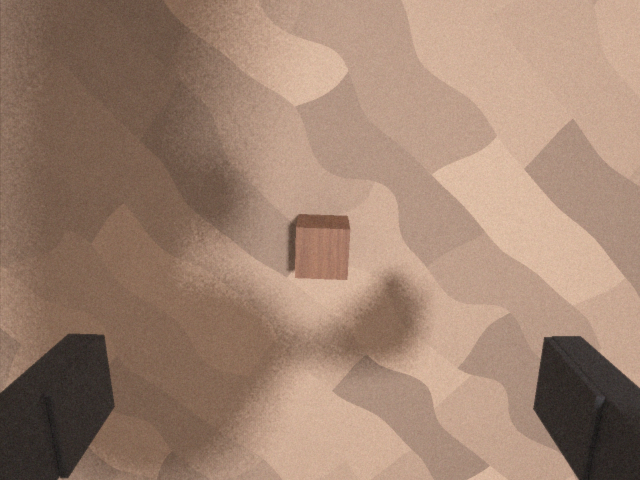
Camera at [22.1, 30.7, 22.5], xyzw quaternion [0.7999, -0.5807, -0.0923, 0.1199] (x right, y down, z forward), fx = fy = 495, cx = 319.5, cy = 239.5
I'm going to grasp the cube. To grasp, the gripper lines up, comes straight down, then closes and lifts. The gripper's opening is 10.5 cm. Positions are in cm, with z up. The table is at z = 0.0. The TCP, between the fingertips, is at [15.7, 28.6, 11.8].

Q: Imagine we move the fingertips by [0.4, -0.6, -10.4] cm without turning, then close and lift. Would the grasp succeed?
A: Yes

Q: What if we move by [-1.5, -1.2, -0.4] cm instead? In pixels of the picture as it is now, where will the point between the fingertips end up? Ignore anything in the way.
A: [349, 423]

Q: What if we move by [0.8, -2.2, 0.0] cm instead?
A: [419, 368]

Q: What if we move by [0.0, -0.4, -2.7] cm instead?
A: [336, 325]

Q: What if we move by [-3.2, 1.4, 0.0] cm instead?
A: [235, 458]
